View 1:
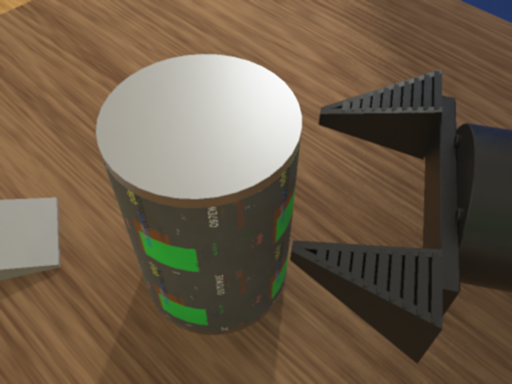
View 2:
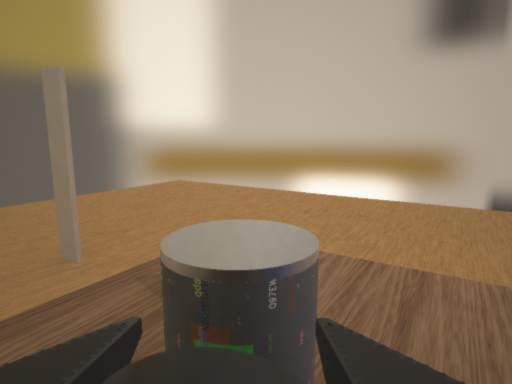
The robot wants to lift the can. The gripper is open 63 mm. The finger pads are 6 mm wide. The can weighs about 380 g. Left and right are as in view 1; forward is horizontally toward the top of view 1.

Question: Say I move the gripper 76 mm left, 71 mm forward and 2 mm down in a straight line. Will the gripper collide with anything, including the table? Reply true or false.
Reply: true
